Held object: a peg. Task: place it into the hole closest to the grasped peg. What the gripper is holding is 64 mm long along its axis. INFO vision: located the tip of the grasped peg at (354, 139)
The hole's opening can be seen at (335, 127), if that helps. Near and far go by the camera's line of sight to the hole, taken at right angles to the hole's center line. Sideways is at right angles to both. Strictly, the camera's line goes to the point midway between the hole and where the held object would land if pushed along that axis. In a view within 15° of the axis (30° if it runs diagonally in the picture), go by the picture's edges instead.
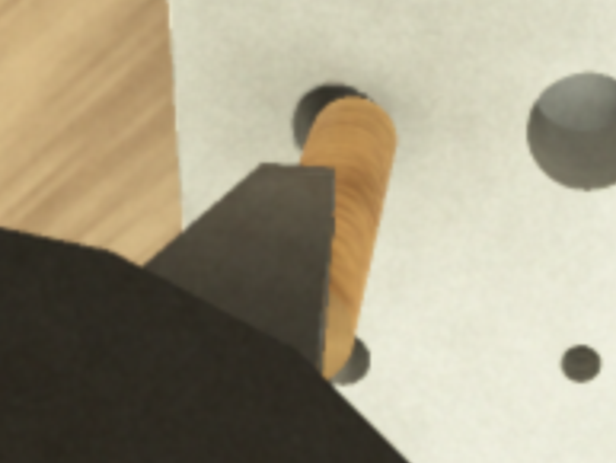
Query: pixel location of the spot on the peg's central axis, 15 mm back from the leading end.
(343, 174)
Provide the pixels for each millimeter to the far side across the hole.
7.5
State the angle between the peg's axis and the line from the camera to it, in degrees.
17
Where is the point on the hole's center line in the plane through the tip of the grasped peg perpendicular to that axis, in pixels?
(331, 137)
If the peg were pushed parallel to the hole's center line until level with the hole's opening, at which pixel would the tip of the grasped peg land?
(358, 129)
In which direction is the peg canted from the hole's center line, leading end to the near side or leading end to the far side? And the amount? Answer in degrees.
1° to the far side
